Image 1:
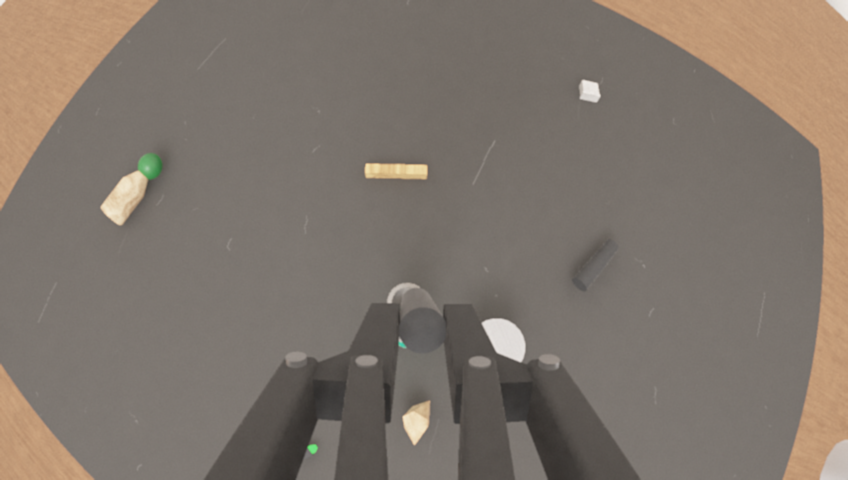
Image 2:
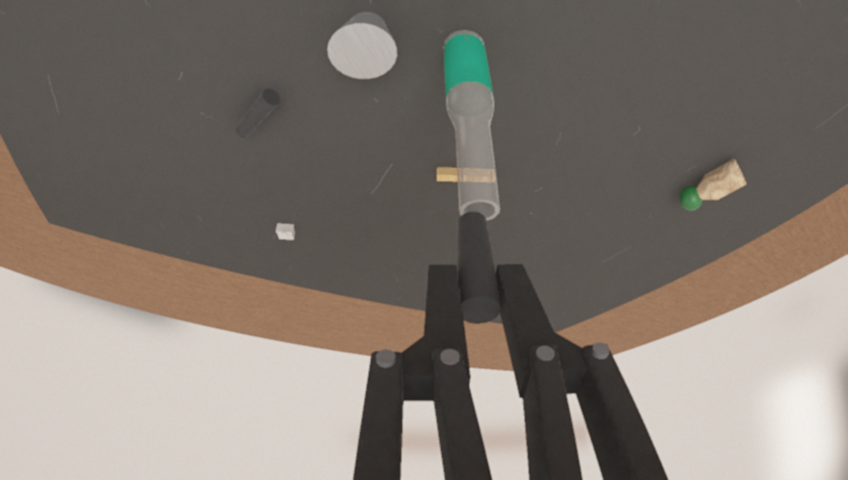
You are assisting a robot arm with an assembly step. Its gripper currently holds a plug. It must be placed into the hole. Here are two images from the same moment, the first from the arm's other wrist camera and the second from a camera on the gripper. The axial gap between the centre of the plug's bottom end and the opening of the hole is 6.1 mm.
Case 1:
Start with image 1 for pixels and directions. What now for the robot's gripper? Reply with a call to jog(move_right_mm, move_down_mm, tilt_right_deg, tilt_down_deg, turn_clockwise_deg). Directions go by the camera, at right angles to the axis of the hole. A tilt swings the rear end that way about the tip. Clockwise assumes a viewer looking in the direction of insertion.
jog(-3.3, -0.8, -2, -20, 0)
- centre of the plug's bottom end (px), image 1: (416,302)
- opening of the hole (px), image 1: (407,302)
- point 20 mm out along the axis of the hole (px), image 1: (407,293)
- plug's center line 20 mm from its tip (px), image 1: (418,313)
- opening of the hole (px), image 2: (479,211)
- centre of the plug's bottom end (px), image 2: (472,223)
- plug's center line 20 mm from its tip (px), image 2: (475,259)
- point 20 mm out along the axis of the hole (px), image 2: (482,256)
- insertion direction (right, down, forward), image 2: [0.02, -0.87, 0.49]
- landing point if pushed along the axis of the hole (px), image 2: (471,209)
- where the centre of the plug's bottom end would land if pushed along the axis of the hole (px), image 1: (416,304)
